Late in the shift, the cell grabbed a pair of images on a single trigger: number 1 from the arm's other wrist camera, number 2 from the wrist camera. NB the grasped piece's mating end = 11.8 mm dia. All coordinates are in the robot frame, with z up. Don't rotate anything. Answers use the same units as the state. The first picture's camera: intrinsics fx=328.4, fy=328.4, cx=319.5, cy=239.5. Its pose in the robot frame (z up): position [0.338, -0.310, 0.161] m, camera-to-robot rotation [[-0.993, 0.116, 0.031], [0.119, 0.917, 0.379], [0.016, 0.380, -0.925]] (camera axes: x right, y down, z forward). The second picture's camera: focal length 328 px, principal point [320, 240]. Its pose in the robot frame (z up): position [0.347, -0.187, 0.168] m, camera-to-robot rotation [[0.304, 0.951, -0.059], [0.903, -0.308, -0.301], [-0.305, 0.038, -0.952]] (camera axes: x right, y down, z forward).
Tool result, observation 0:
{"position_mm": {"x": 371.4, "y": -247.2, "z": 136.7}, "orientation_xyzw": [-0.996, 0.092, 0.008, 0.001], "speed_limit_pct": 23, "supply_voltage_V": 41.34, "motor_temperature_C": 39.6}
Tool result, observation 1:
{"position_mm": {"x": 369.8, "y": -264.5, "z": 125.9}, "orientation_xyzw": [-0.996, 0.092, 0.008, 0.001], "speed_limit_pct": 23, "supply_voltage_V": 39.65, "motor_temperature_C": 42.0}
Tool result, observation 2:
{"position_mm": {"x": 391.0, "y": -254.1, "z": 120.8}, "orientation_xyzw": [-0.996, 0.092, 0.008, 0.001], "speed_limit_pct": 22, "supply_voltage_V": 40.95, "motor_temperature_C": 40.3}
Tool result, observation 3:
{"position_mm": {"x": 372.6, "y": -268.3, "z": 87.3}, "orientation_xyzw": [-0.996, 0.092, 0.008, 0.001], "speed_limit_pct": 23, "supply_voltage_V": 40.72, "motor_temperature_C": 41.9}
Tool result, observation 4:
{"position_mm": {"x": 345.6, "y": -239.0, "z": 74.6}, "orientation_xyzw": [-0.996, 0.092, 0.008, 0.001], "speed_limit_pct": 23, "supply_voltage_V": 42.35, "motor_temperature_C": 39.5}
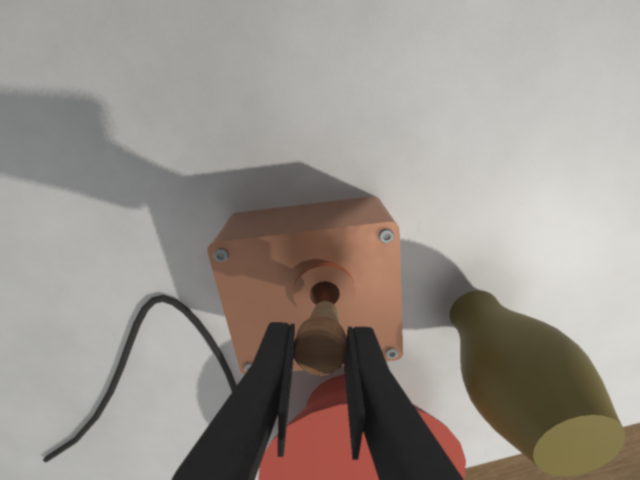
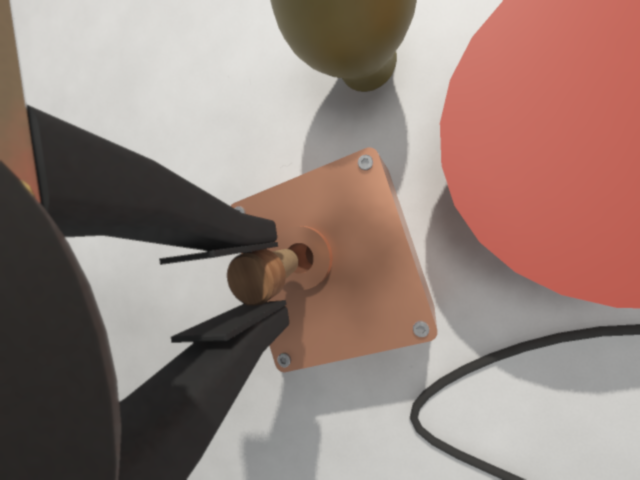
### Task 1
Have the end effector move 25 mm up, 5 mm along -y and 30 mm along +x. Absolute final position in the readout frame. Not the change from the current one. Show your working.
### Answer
Now at {"x": 345.6, "y": -239.0, "z": 74.6}
Move by {"x": 30.0, "y": -5.0, "z": 25.0}
x: 345.6 + 30.0 = 375.6
y: -239.0 - 5.0 = -244.0
z: 74.6 + 25.0 = 99.6
Answer: {"x": 375.6, "y": -244.0, "z": 99.6}

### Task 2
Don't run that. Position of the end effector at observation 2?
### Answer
{"x": 391.0, "y": -254.1, "z": 120.8}

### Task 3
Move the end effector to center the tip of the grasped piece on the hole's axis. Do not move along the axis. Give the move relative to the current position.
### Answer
{"x": 0.0, "y": 0.0, "z": 0.0}
